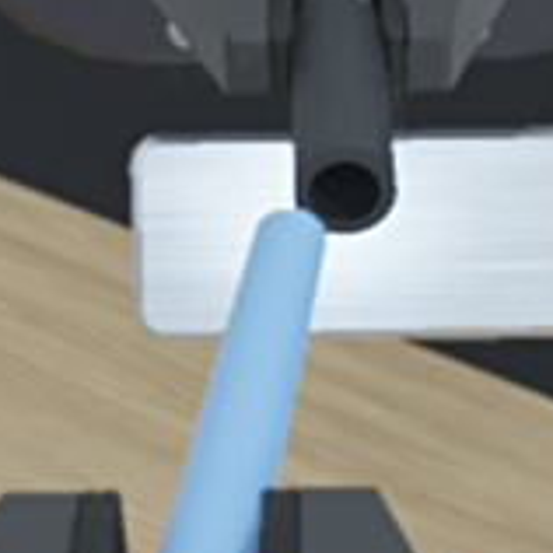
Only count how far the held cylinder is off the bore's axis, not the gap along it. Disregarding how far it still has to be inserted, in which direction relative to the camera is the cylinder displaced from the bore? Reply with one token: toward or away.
toward
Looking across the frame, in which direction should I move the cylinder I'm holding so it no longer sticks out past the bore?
To the right.
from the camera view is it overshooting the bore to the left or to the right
to the left
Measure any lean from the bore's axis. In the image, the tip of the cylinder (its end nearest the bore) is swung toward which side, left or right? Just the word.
right
